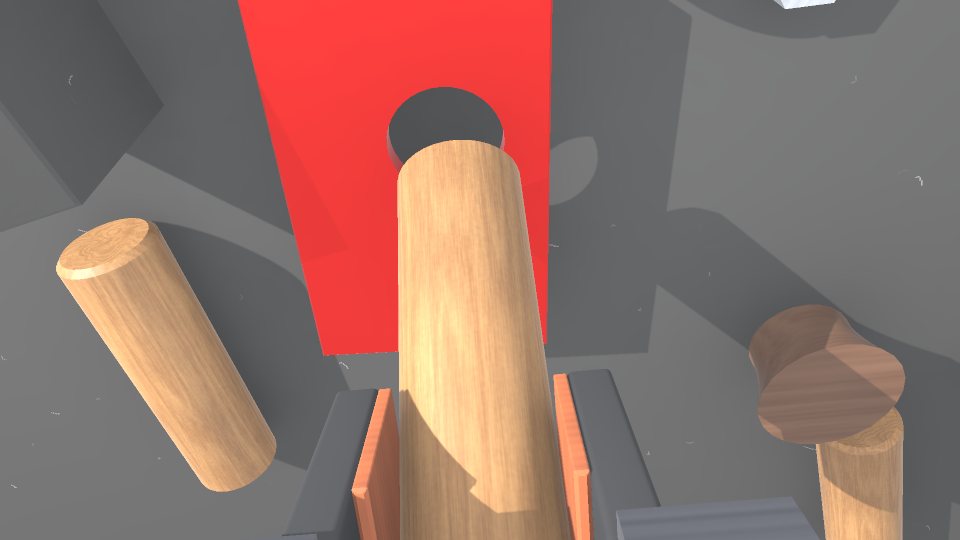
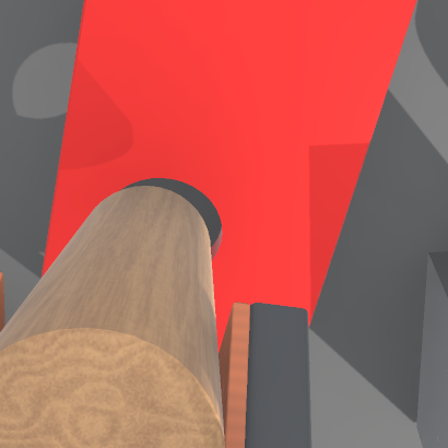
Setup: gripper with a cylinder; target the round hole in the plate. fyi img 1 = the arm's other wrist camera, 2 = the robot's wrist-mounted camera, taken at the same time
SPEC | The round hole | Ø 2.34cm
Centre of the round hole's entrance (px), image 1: (445, 143)
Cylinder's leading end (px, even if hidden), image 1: (458, 177)
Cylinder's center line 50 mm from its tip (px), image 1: (477, 429)
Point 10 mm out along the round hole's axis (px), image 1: (445, 167)
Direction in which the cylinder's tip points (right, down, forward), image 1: [-0.07, -0.82, 0.57]
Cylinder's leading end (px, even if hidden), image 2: (145, 248)
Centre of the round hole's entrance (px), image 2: (161, 231)
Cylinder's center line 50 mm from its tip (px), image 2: (116, 346)
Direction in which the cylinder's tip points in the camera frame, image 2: [-0.14, -0.10, 0.98]
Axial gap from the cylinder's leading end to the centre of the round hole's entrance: 10 mm
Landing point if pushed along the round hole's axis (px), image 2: (151, 219)
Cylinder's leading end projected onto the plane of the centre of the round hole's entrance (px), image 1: (458, 153)
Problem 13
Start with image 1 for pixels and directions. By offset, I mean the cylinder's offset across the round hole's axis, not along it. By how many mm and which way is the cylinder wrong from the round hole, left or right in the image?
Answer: 3 mm right
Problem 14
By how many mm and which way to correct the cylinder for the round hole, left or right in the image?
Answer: 3 mm left
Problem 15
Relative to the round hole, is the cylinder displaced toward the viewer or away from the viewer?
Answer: Away from the viewer
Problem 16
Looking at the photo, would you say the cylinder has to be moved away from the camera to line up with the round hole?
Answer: No
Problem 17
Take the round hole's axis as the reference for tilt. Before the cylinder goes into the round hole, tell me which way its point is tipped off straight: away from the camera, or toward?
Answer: Toward
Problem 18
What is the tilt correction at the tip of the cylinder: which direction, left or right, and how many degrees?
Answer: Right, 3.2°
